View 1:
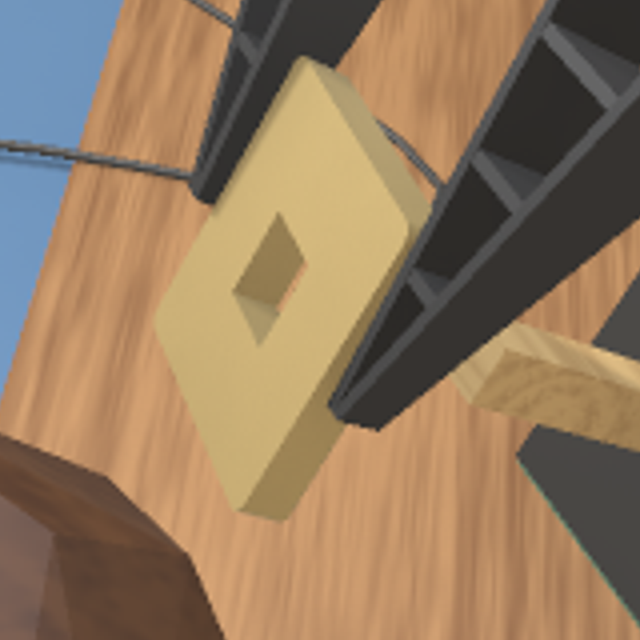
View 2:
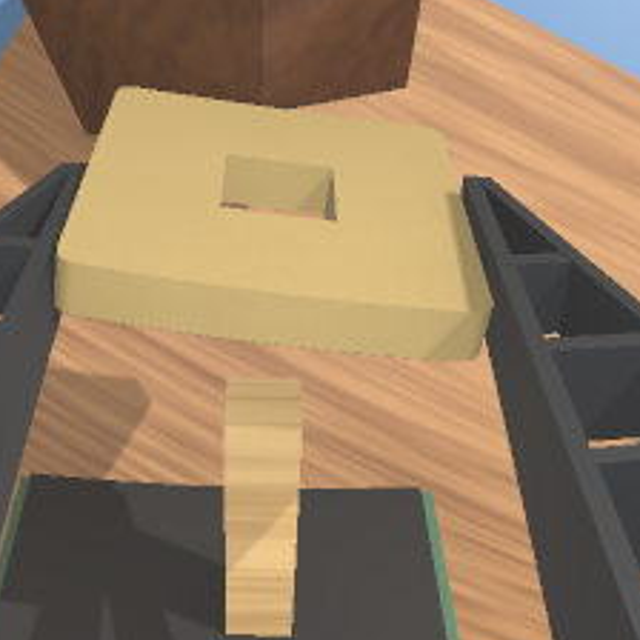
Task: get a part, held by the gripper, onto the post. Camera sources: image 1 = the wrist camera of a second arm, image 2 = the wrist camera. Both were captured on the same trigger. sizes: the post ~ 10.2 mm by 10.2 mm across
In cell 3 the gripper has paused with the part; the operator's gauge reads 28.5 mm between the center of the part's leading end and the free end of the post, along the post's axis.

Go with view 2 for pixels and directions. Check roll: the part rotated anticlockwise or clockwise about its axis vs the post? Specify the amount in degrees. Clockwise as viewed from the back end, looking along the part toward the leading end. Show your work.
Across its leading end, its midline runs from (86, 207) to (453, 254)
Matched to the post, that would run from (86, 208) to (452, 252)
So it's rolled about 1° clockwise
Answer: clockwise, 1 degree
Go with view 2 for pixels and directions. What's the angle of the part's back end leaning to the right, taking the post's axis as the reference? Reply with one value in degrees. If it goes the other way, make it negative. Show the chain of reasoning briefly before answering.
Leading end at (271, 234)
10 mm back along its center line: (283, 163)
If it were straight, that would be at (273, 162)
The difference has a component of 9.7 px to the right
At about 8.57 px/mm, that's 9.7 / 8.57 = 1.1 mm
Its back end leans asin(1.1 / 10) = 6° that way, so its leading end points to the left
Answer: 6
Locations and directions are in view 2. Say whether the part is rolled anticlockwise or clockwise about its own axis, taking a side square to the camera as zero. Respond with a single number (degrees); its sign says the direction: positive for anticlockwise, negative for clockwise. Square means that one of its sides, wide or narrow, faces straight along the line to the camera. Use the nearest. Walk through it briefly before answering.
Across its leading end, its midline runs from (86, 207) to (453, 254)
Square to the camera, that would run from (89, 200) to (454, 261)
So it's rolled about 4° anticlockwise
Answer: 4
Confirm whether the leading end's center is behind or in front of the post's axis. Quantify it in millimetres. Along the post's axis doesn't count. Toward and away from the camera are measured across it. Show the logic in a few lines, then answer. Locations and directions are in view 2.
View 2: leading end at (271, 234), post at (263, 401)
View 1: leading end at (314, 295), post at (472, 356)
Let g be the gap along the axis, d the offset away from view 2's camera, and s the offset to the right in view 2
s ≈ 0.4 mm
In view 2 it looks 20.5 mm out along the axis: 0.75 g + 0.66 d = 20.5
In view 1 it looks -1.6 mm across the axis (down is positive): 0.9 d - 0.44 s = -1.6
Solving: g = 28.7 mm, d = -1.6 mm
Answer: in front, 1.6 mm
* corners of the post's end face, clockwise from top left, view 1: (474, 307), (506, 348), (469, 404), (439, 363)
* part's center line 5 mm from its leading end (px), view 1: (281, 283)
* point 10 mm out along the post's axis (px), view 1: (418, 339)
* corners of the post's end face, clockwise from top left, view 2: (226, 377), (300, 379), (302, 426), (224, 425)
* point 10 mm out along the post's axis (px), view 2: (265, 345)
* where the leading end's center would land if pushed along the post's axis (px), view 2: (266, 409)
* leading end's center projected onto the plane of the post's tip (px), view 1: (476, 345)
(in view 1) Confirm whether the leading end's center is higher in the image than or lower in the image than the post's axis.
higher
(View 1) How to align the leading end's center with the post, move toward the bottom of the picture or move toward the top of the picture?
down
